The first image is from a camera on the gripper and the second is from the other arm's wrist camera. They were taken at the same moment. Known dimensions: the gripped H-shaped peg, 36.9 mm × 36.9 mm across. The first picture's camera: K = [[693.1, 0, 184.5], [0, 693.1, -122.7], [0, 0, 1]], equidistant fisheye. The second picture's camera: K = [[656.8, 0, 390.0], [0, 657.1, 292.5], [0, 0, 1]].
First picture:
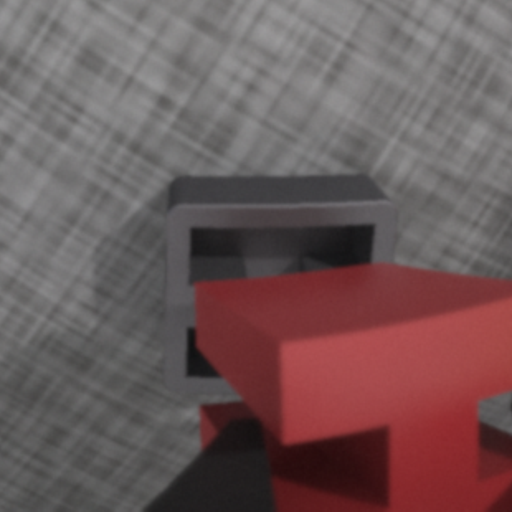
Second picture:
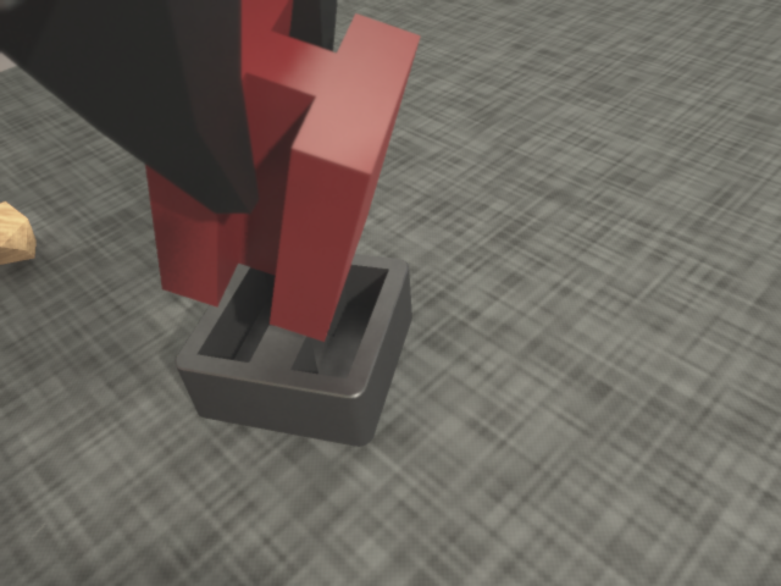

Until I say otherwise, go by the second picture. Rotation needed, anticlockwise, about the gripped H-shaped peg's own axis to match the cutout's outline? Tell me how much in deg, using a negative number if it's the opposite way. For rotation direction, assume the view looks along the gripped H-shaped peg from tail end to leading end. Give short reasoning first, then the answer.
Across its leading end, its midline runs from [195, 227] to [346, 276]
Matched to the cutout, that would run from [197, 225] to [346, 278]
So it's rolled about 2° anticlockwise
=> -2

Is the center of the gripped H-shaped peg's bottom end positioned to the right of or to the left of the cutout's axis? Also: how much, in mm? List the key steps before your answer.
Leading end at [271, 251], cutout at [298, 309]
Gap along the axis ≈ 19.6 mm
Pushed straight in, it lands at [287, 311]
Its miss has a component of 11.1 px to the left
Scale that way ≈ 3.97 px/mm
Offset = 11.1 / 3.97 = 2.8 mm
=> left, 2.8 mm

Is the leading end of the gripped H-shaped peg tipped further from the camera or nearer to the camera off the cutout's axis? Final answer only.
further

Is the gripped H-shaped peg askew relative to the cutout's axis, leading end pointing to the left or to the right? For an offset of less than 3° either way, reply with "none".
left
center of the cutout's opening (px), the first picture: [279, 306]
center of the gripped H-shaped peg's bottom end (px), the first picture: [295, 365]
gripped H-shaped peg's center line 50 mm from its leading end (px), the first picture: [419, 445]
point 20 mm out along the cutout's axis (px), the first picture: [291, 355]
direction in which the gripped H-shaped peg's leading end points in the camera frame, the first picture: [-0.16, 0.43, 0.89]
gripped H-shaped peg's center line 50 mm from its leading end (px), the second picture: [290, 82]
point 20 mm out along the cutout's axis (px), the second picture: [283, 249]
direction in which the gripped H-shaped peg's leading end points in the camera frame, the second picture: [-0.21, 0.53, 0.82]
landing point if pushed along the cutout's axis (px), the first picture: [283, 316]
